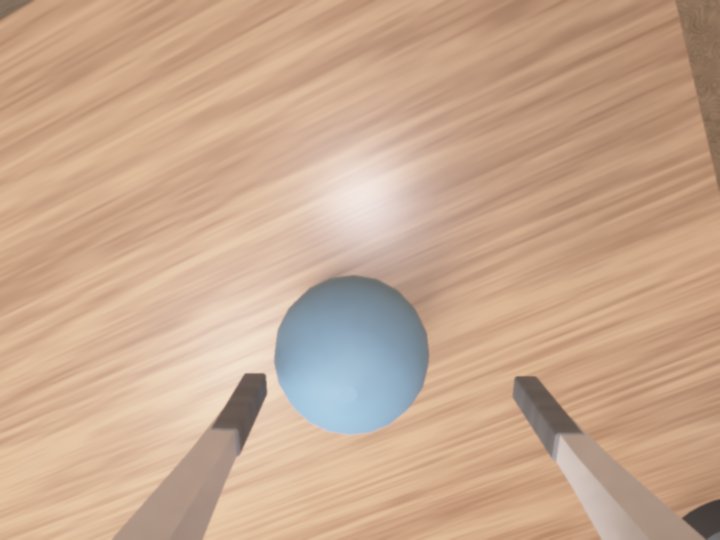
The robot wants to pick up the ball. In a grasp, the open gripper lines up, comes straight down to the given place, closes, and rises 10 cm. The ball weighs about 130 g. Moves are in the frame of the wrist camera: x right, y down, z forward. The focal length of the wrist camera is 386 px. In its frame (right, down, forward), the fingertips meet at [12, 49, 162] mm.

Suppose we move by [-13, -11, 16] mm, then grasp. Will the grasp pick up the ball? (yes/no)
yes

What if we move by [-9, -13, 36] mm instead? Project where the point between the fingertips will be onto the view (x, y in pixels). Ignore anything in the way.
[366, 339]

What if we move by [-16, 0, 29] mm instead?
[353, 368]

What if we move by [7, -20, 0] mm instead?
[406, 338]

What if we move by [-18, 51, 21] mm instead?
[349, 479]
